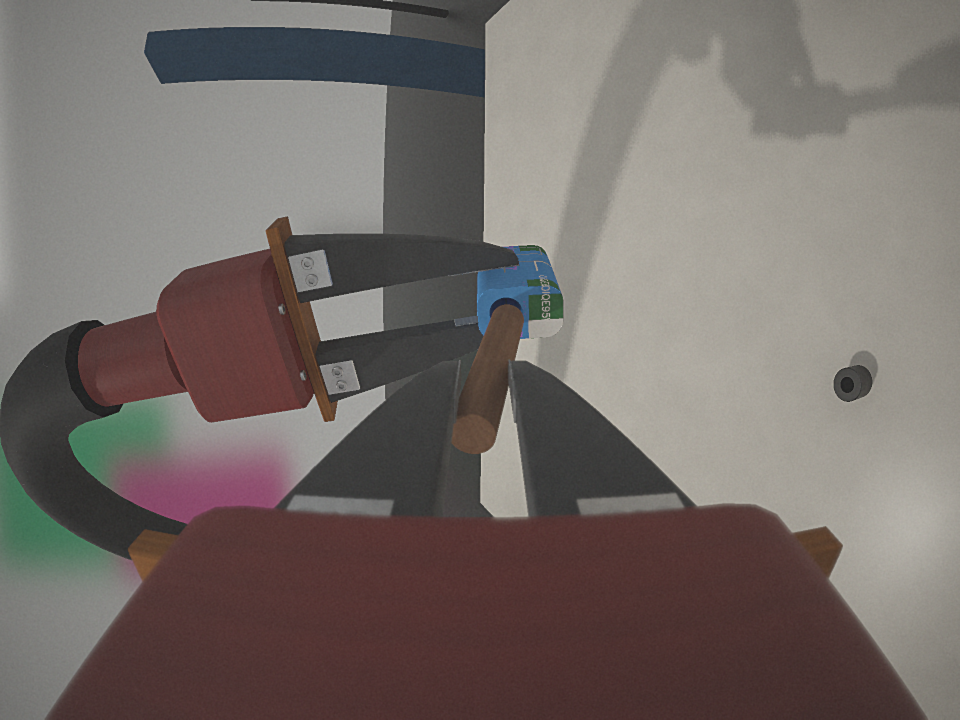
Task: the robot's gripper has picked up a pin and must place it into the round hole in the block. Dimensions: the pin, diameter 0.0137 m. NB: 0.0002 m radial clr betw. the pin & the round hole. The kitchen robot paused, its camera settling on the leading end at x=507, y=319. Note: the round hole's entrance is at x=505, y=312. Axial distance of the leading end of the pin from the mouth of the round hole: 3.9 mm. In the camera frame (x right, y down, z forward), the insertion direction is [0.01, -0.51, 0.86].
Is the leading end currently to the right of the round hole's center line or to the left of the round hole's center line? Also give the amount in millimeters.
0.4 mm right
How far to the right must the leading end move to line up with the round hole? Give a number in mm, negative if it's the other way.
-0.4
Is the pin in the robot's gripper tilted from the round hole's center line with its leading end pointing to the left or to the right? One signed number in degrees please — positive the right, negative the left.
9
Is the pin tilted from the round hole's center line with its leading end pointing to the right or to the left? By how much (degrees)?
9° right
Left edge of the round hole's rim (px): x=489, y=314
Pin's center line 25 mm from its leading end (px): x=499, y=346
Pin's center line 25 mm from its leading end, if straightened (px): x=510, y=349
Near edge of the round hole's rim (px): x=504, y=297
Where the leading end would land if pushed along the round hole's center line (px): x=507, y=315
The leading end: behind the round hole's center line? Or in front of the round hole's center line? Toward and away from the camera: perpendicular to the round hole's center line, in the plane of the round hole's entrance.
Behind
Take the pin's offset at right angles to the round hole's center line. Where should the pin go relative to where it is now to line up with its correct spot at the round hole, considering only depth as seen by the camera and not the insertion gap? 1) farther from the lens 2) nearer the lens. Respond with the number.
2
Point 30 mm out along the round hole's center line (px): x=509, y=347
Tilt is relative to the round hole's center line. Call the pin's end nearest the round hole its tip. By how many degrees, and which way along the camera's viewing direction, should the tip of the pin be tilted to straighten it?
4° toward the camera
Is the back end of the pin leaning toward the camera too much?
Yes
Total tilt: 10°
